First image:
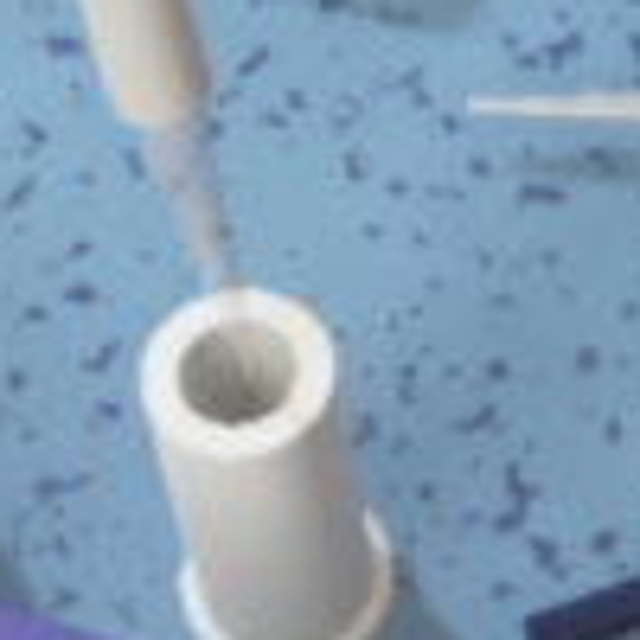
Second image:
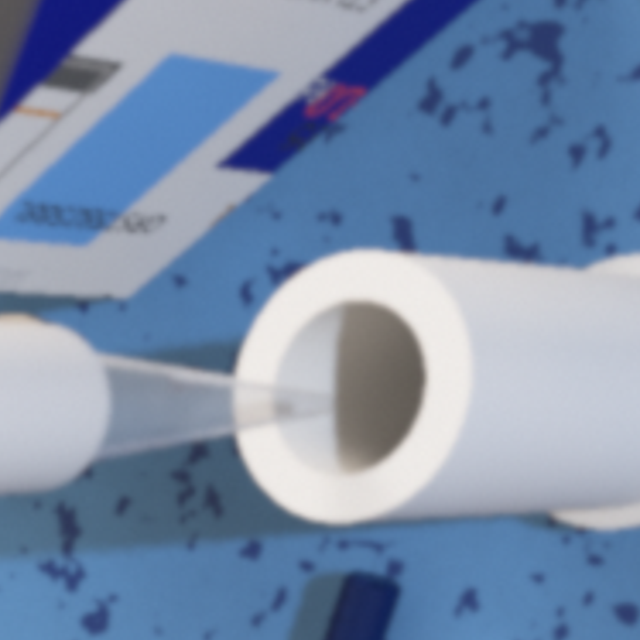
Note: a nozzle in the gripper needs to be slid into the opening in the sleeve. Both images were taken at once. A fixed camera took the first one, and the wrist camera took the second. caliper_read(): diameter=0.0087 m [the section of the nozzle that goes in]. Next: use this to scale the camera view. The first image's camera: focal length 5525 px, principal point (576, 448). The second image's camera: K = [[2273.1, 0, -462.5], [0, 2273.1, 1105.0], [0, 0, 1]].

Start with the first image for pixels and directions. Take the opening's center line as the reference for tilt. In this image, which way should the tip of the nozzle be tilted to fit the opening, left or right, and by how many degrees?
Left, 3 degrees
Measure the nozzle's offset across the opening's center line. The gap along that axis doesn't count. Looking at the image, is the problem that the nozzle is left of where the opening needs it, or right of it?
It's right of it.
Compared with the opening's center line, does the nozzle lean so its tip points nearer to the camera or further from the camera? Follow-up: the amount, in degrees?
Nearer, 8 degrees
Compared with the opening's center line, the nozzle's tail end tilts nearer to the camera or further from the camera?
Further
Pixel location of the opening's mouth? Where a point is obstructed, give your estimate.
(237, 372)
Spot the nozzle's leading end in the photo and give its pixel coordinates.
(251, 369)
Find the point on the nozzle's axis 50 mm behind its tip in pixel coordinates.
(165, 99)
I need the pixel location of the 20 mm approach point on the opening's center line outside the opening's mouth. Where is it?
(216, 287)
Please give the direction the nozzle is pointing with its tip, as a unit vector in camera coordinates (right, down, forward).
[0.14, 0.59, 0.79]
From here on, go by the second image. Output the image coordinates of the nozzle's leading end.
(324, 403)
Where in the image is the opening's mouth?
(347, 388)
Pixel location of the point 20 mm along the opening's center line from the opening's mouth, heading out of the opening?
(218, 386)
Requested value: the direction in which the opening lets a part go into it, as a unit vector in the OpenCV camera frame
[0.76, -0.19, 0.62]
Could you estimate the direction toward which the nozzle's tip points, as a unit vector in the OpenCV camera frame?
[0.65, -0.23, 0.72]
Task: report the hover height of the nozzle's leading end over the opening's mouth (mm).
1 mm
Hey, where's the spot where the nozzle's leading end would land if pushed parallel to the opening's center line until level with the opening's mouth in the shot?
(332, 404)
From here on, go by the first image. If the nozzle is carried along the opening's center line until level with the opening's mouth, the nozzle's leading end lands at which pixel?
(252, 374)
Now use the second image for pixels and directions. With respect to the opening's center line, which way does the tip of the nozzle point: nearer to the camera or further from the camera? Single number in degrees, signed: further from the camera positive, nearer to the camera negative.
9
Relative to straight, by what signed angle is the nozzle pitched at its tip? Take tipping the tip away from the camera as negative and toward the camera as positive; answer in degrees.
-9°
